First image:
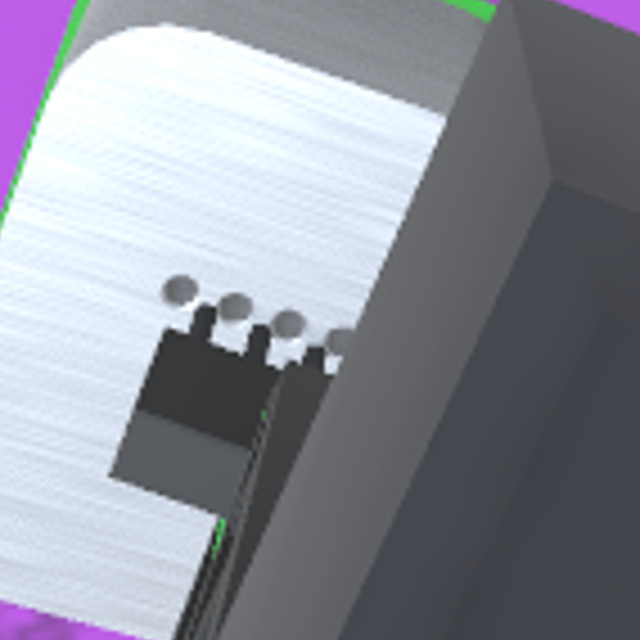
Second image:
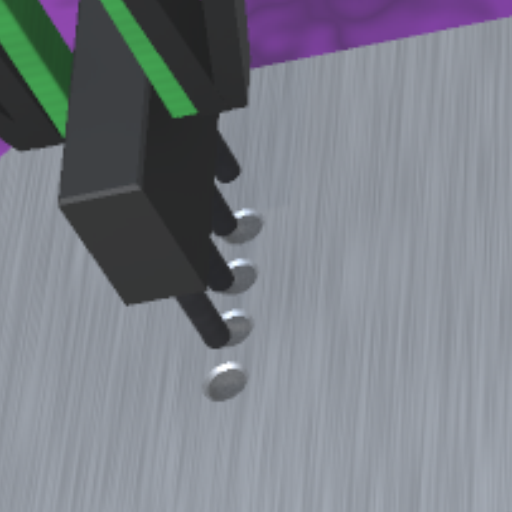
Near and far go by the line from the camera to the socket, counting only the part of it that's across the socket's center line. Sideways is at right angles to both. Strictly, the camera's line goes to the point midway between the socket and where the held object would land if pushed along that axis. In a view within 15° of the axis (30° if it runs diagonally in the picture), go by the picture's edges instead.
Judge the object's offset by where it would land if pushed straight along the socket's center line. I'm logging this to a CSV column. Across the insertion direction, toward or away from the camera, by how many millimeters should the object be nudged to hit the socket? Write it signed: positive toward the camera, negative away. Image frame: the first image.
0.8
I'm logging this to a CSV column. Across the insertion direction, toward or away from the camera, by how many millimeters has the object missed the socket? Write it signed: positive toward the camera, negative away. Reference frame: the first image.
-0.8
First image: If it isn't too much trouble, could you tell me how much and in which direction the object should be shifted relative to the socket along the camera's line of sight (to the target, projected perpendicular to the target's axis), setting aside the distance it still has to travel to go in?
0.8 mm toward the camera
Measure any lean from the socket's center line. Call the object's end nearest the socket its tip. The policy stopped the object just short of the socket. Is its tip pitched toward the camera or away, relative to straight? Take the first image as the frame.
Its tip is pitched away from the camera.
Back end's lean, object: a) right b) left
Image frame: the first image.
b
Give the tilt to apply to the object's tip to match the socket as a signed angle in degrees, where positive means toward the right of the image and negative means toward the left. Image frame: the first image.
-5°
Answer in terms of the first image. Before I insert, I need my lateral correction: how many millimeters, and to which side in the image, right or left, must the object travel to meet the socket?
2.3 mm, left
